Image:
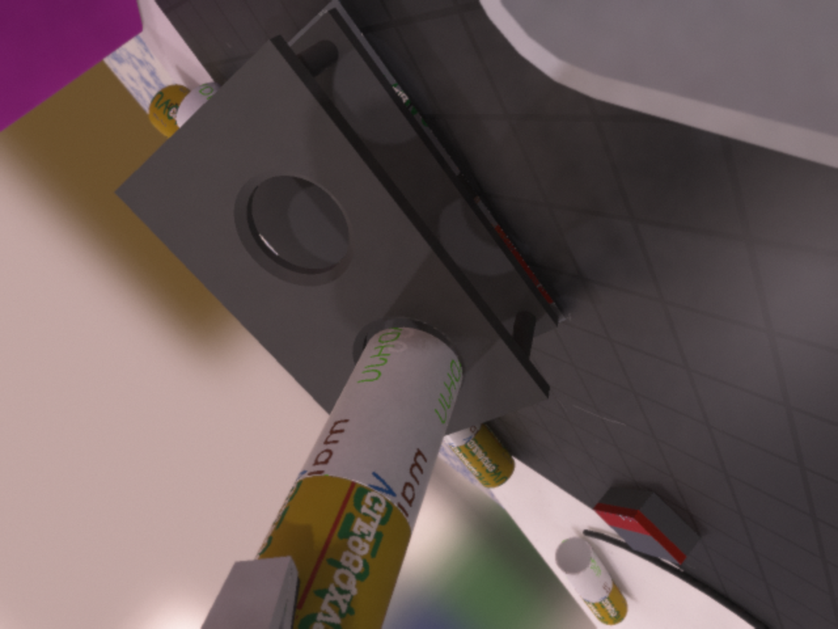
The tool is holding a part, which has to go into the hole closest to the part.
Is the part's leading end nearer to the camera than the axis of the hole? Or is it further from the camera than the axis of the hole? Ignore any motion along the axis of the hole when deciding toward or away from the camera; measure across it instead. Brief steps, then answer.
Tip at [413, 365], hole at [408, 364]
Gap along the axis ≈ 3.4 mm
Pushed straight in, it lands at [417, 355]
Its miss has a component of 12.1 px nearer to the camera
Scale that way ≈ 3.46 px/mm
Offset = 12.1 / 3.46 = 3.5 mm
So: nearer

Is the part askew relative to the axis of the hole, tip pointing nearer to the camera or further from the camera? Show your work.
If it were straight, the part would be seen about 43° from end-on
It's seen about 47° from end-on
Its tail end leans 47 - 43 = 4° further from the camera, so its tip points nearer to the camera
So: nearer

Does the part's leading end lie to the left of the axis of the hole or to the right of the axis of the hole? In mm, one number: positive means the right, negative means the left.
1.2

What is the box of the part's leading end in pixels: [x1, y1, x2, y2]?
[365, 326, 462, 401]

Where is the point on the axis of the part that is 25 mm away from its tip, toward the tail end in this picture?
[372, 461]

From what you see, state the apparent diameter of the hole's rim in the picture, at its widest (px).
100 px

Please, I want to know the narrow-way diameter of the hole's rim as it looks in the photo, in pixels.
73 px

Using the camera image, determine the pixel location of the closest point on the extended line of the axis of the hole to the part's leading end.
[403, 374]
